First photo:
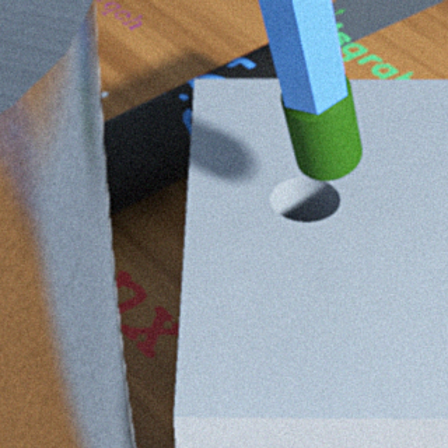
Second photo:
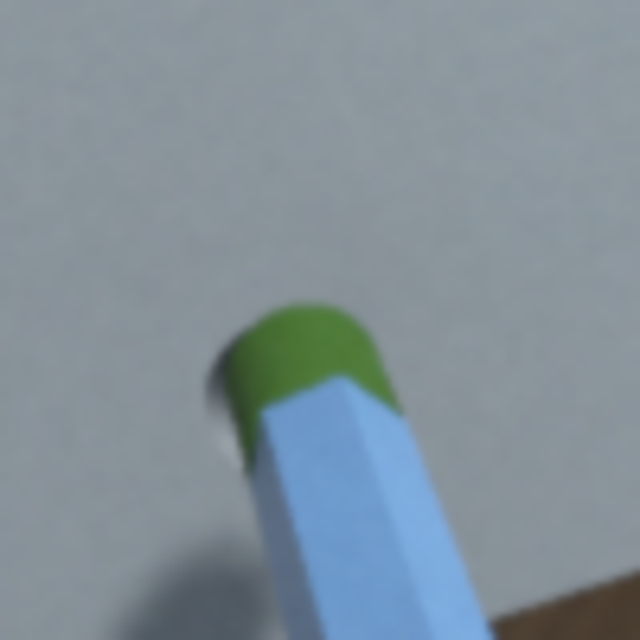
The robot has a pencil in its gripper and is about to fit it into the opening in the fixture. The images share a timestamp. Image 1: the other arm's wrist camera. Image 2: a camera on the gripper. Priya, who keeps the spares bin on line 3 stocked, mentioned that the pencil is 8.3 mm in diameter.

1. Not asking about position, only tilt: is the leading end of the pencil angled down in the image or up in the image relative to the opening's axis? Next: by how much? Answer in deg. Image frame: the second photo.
7° up
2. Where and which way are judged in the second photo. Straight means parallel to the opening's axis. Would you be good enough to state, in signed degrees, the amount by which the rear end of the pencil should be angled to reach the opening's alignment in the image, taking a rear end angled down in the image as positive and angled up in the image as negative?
-7°
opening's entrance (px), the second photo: (285, 399)
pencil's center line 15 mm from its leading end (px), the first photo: (311, 75)
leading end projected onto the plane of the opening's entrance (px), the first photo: (326, 216)
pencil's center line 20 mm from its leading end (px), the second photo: (344, 505)
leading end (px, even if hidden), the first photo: (330, 159)
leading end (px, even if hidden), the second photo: (301, 371)
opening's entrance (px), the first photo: (305, 199)
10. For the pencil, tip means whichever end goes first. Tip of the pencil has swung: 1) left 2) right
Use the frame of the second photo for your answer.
1
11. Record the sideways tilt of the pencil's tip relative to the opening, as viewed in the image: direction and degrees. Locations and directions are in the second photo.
Left, 15°
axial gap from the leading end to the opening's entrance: 9.2 mm
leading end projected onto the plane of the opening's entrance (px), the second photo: (327, 336)
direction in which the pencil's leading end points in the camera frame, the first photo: [0.20, 0.48, 0.86]
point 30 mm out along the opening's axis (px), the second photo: (179, 542)
